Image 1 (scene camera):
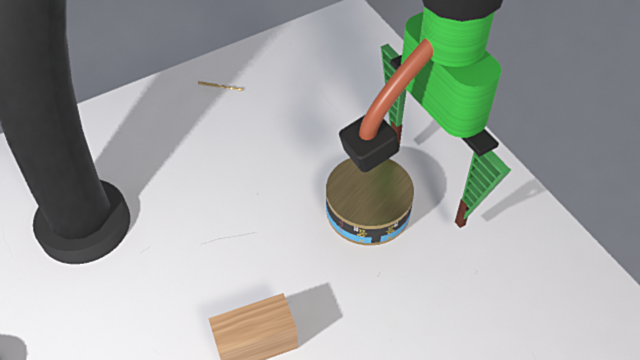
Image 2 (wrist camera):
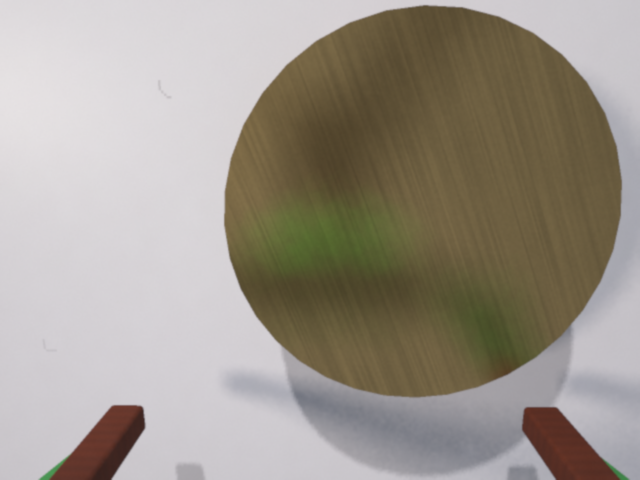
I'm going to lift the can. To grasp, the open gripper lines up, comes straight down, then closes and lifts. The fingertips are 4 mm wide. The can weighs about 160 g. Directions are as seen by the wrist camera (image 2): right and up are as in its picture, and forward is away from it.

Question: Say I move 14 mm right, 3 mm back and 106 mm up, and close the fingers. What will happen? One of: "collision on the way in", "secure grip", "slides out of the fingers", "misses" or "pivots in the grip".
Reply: misses

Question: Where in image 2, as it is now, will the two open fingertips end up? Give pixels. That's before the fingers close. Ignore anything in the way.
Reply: (193, 10) and (581, 3)

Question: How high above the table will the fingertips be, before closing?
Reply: 7 mm
